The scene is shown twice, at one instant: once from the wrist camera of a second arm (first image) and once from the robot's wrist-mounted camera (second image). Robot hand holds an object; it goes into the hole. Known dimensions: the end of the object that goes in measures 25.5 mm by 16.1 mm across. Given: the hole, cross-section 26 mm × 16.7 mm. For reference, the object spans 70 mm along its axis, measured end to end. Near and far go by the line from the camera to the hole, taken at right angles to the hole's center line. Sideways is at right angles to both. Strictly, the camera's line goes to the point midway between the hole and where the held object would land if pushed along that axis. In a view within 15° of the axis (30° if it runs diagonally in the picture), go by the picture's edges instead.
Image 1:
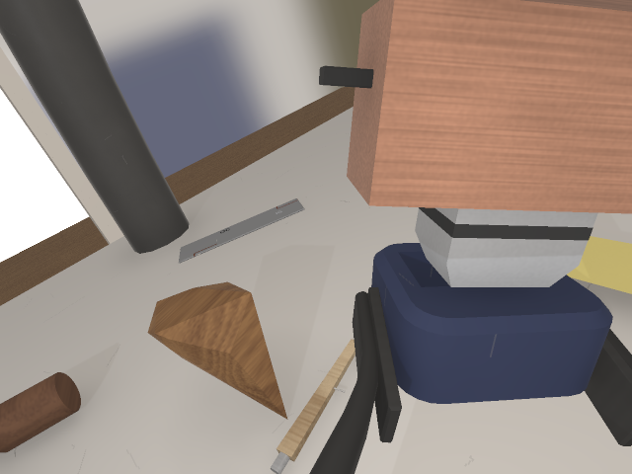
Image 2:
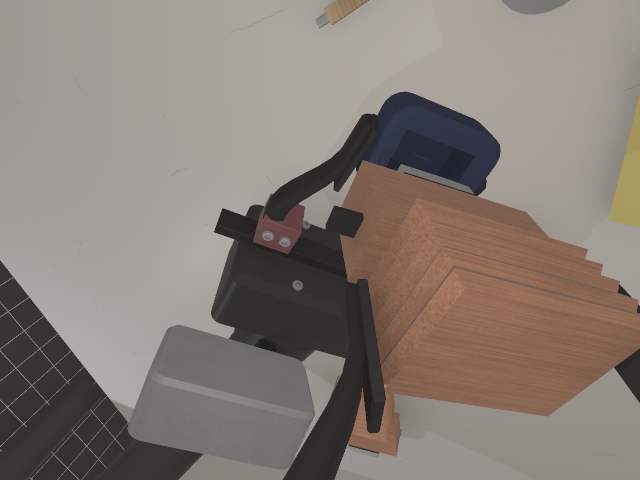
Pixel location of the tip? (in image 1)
(483, 271)
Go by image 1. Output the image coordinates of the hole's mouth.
(464, 266)
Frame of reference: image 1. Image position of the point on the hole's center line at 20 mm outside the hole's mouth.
(480, 180)
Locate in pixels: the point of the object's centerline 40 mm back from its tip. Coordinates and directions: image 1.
(540, 55)
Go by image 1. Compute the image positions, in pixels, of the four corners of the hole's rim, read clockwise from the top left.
(397, 252), (499, 249), (542, 282), (421, 287)
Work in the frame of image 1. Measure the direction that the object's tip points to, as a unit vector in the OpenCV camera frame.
[-0.06, 0.92, 0.38]
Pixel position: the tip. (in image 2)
(418, 188)
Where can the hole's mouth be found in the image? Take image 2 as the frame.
(428, 164)
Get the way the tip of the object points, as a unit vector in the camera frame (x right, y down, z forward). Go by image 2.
[-0.06, -0.61, 0.79]
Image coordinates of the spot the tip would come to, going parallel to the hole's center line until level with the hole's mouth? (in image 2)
(416, 184)
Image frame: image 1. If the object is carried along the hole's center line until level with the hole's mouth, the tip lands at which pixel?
(481, 283)
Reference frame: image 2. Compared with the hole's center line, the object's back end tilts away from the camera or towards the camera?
away
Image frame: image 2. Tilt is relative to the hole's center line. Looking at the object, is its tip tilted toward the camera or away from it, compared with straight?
toward
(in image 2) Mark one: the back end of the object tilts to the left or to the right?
right
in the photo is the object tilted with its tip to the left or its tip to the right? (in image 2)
left
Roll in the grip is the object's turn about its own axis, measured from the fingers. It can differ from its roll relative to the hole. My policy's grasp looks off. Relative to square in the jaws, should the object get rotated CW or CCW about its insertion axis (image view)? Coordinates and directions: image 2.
CCW
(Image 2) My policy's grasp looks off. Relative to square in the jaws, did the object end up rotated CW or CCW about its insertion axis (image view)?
CW
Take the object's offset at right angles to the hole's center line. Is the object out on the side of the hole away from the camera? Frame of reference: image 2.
Yes
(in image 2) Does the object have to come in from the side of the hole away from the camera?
Yes
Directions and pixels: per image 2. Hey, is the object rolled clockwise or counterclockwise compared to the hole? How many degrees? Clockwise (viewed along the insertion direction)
counterclockwise, 1.0°
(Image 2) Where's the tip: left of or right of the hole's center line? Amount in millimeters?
left, 6.3 mm
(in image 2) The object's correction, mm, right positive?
6.3 mm
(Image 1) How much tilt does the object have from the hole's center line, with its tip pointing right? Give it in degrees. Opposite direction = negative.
-2.4
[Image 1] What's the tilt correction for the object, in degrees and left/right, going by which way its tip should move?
2.4° right
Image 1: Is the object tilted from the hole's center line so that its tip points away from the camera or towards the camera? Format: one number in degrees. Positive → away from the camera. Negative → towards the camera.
-2.2
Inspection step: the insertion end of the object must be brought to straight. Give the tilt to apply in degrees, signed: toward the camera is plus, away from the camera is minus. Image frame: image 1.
-2.2°
